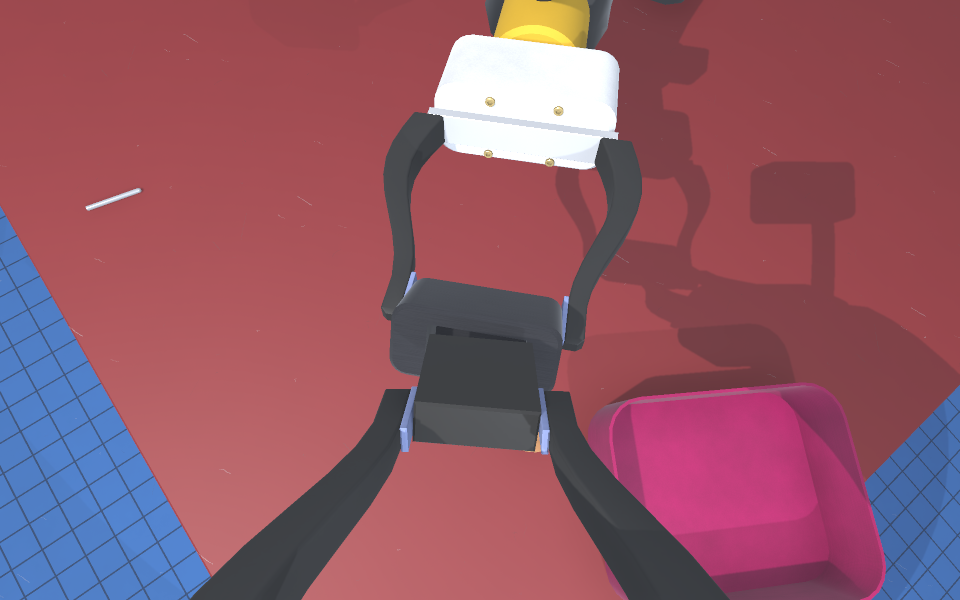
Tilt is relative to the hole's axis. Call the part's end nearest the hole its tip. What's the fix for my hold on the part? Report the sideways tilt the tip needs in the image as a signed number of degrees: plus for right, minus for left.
7°
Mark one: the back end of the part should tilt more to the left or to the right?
left
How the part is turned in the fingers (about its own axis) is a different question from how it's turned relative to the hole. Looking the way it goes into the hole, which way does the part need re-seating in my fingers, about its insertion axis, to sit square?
Counterclockwise
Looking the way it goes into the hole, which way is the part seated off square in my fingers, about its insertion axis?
Clockwise
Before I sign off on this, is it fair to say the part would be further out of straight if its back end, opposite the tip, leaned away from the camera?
Yes
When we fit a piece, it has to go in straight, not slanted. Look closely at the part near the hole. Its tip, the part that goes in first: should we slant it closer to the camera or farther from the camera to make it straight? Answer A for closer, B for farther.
B
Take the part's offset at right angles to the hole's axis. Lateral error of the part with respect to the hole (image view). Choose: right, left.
Right
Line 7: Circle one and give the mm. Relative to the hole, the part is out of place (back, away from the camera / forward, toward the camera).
Forward, toward the camera, 2 mm
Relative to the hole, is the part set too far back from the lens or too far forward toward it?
Too far forward toward the lens, 2 mm.
